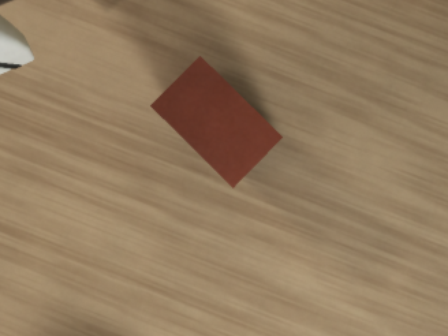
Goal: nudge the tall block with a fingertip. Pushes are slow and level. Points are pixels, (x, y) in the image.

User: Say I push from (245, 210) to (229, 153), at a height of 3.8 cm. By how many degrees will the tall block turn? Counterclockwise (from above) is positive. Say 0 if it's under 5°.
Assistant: 0
